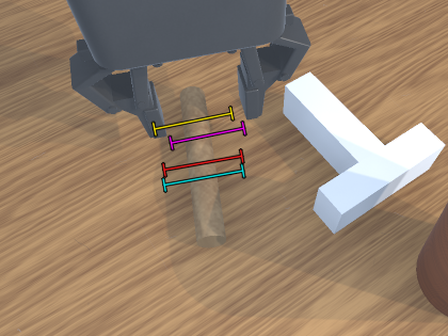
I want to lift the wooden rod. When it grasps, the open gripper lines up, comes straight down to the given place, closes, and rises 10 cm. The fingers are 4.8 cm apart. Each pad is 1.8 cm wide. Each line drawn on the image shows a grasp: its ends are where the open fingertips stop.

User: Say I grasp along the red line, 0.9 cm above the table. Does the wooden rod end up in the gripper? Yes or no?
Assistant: Yes
